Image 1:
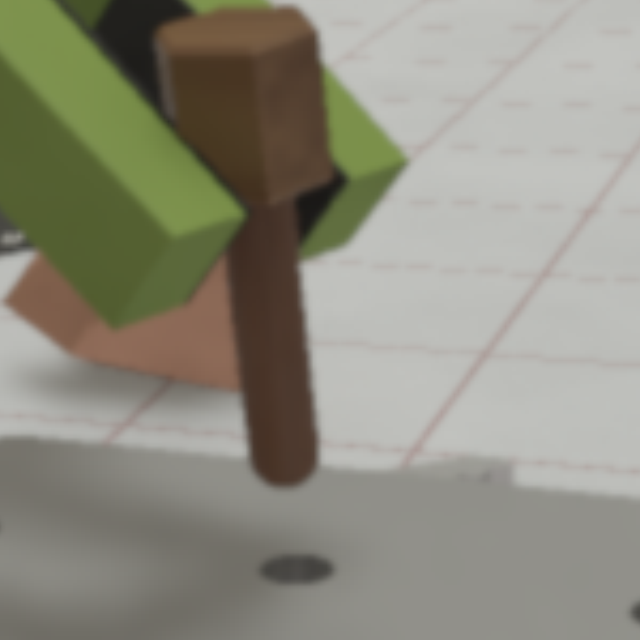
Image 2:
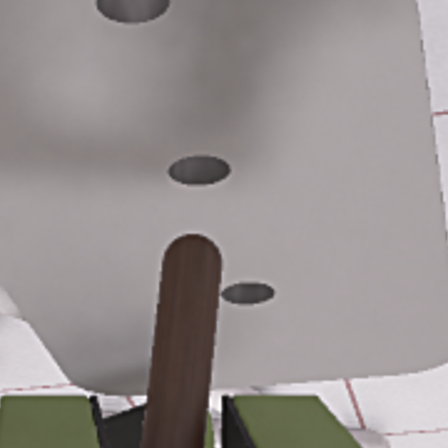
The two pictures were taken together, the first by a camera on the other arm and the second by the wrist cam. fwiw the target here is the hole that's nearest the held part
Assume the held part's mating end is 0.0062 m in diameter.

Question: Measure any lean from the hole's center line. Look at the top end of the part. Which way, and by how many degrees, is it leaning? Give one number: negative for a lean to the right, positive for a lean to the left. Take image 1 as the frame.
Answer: +4°

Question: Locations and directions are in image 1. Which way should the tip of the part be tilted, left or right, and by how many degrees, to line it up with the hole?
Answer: Left, 4 degrees

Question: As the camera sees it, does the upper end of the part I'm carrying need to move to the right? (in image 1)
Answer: Yes

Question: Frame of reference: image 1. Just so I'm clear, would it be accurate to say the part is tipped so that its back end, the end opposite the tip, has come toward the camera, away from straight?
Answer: Yes

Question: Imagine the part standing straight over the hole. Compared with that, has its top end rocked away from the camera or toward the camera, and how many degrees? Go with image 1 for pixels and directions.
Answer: Toward the camera, 5 degrees.

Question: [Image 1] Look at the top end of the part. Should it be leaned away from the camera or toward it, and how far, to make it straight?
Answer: Away from the camera, 5 degrees
